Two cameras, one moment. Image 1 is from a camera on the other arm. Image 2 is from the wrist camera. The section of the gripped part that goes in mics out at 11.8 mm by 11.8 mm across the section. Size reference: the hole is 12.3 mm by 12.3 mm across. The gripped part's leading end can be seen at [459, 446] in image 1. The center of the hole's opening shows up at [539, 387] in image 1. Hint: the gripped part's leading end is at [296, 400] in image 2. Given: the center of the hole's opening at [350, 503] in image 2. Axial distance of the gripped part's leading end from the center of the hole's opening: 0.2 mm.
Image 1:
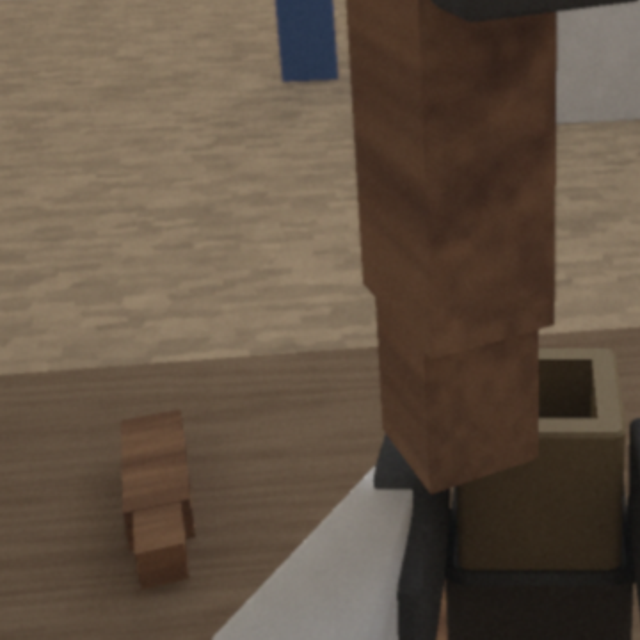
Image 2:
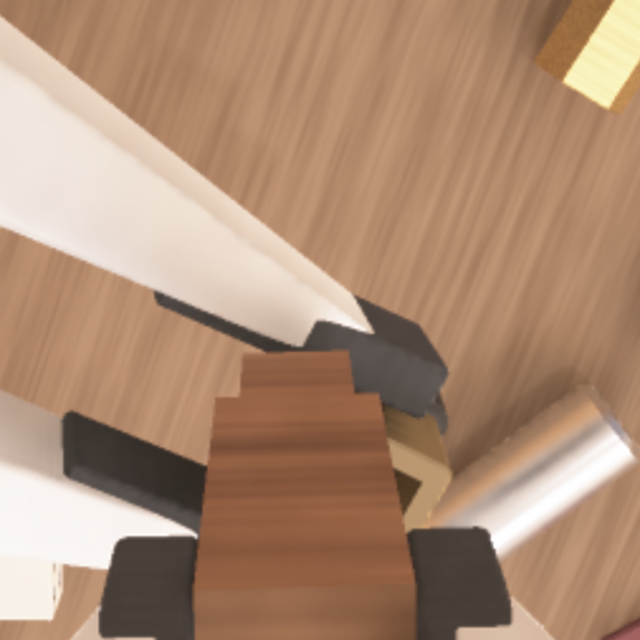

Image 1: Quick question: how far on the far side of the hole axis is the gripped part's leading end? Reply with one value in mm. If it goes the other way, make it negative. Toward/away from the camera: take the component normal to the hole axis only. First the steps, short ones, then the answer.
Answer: Image 1: leading end at [459, 446], hole at [539, 387]
Image 2: leading end at [296, 400], hole at [350, 503]
Let g be the gap along the axis, d the offset away from image 1's camera, and s the offset to the right in image 1
s ≈ -8.6 mm
In image 1 it looks -5.9 mm out along the axis: 0.85 g + 0.53 d + 0.02 s = -5.9
In image 2 it looks -4.7 mm across the axis (right is positive): 0.84 d - 0.54 s = -4.7
Solving: g = 0.2 mm, d = -11.1 mm
So: -11.1
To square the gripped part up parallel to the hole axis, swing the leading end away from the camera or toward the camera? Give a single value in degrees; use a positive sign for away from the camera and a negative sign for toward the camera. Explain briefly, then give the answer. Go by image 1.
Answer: Leading end at [459, 446]
30 mm back along its center line: [451, 169]
If it were straight, that would be at [451, 169]
The difference has a component of 0.0 px away from the camera
At about 3.92 px/mm, that's 0.0 / 3.92 = 0.0 mm
Its rear end leans asin(0.0 / 30) = 0° that way
So: 0
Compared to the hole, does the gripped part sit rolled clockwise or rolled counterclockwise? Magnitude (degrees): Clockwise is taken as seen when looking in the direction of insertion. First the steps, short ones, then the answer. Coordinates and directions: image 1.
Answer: Across its leading end, its midline runs from [407, 462] to [508, 430]
Matched to the hole, that would run from [403, 446] to [514, 446]
So it's rolled about 29° counterclockwise
So: 29° counterclockwise
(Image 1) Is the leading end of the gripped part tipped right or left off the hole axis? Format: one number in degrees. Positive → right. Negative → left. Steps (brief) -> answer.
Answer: Leading end at [459, 446]
30 mm back along its center line: [451, 169]
If it were straight, that would be at [451, 169]
The difference has a component of 0.0 px left
At about 10.93 px/mm, that's 0.0 / 10.93 = 0.0 mm
Its rear end leans asin(0.0 / 30) = 0° that way
So: 0
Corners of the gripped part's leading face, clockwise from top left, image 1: [386, 434], [483, 404], [534, 459], [431, 494]
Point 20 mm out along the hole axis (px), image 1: [540, 221]
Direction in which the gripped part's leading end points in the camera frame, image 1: [0.00, 0.94, 0.35]
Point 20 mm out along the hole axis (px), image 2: [359, 581]
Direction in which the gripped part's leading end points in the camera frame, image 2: [-0.02, -0.21, 0.98]
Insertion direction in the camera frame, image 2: [-0.02, -0.21, 0.98]
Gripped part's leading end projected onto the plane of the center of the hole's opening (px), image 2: [296, 400]
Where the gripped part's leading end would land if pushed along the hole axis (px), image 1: [459, 447]
